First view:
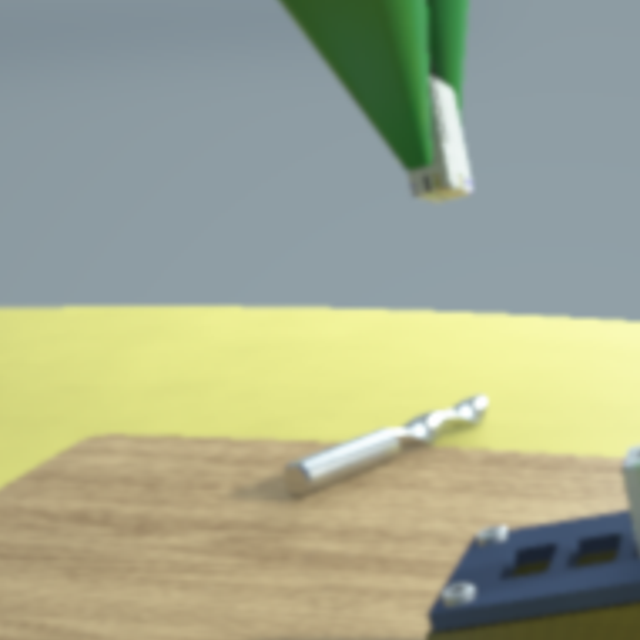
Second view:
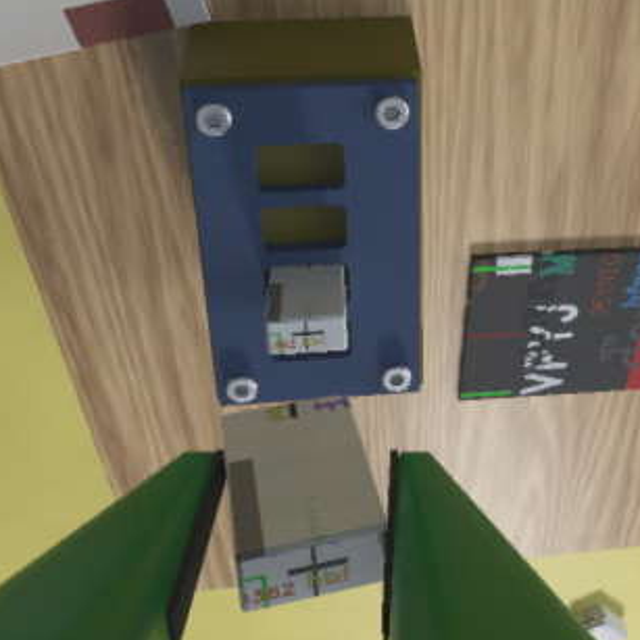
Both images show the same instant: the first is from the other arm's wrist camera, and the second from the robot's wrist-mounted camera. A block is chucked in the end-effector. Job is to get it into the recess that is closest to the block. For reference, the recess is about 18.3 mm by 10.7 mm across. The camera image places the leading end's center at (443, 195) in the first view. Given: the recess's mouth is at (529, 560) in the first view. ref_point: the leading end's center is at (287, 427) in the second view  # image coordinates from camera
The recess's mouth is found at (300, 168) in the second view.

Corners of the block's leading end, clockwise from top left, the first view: (415, 196), (451, 188), (470, 194), (436, 202)
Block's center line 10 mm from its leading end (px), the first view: (434, 147)
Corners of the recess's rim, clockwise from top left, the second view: (253, 146), (343, 142), (345, 189), (257, 193)
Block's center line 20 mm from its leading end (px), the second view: (311, 549)
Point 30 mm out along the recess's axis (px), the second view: (297, 238)
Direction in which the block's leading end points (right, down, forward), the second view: [-0.27, -0.39, 0.88]
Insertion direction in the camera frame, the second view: [-0.11, -0.40, 0.91]
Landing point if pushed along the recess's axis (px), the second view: (298, 172)
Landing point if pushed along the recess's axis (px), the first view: (532, 560)
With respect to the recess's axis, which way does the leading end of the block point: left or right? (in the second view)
Left
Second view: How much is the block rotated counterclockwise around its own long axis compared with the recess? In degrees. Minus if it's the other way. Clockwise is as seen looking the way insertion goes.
0
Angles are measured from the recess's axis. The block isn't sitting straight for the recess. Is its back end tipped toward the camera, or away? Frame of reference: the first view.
Away
